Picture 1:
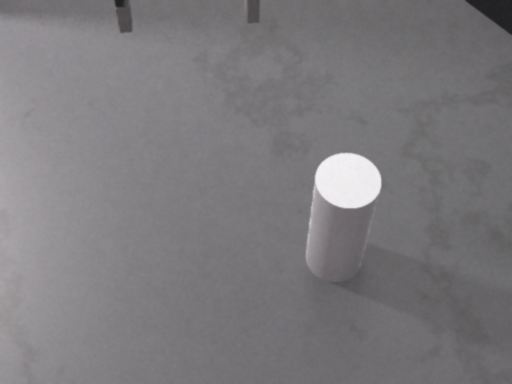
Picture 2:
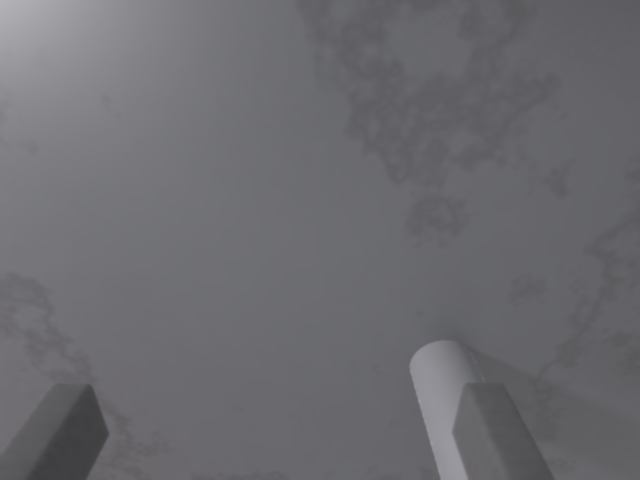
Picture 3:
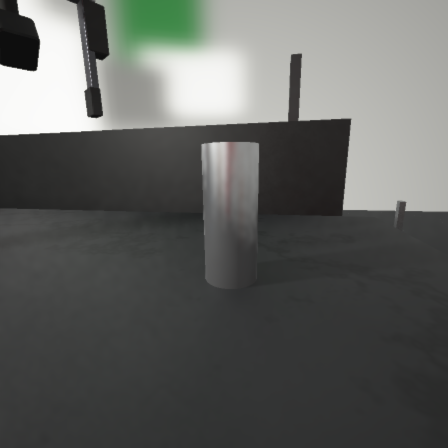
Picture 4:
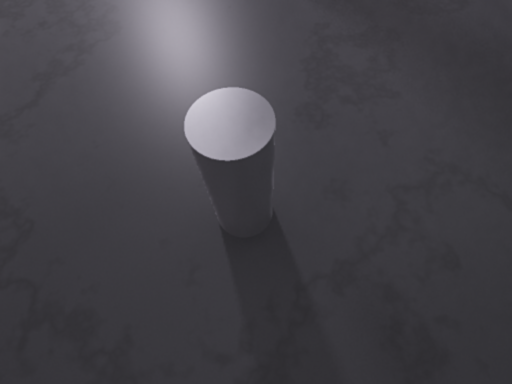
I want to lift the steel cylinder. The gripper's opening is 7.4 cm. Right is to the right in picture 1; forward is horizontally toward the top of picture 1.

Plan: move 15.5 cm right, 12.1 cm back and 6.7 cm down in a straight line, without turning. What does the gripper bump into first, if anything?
The steel cylinder
